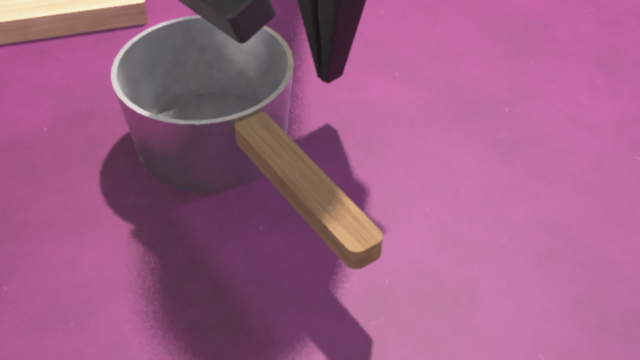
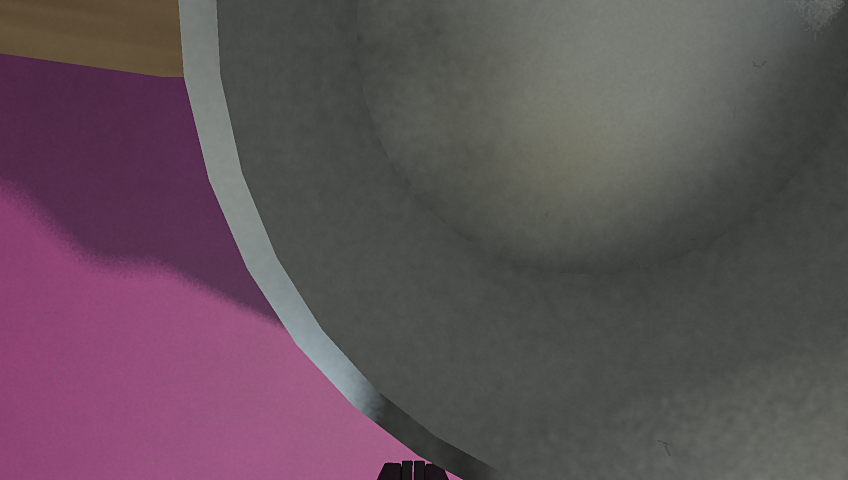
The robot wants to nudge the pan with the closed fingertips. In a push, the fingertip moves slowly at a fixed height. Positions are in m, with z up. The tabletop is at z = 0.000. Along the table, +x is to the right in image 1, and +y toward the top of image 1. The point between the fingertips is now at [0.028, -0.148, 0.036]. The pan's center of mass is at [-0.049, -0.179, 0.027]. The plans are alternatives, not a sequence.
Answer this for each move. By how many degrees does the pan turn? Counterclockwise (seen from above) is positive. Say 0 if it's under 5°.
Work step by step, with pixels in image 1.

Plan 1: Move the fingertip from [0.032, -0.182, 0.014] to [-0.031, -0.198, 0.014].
Center of mass: [215, 117]
Path: [335, 134] to [242, 149]
Looking along the push, its line passes 0.023 m left of the center of mass.
Pushing on the left turns it clockwise.
Answer: -19

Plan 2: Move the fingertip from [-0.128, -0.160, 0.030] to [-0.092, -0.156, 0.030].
Center of mass: [215, 117]
Path: [101, 95] to [154, 92]
Looking along the push, its line passes 0.027 m left of the center of mass.
Pushing on the left turns it clockwise.
Answer: -12
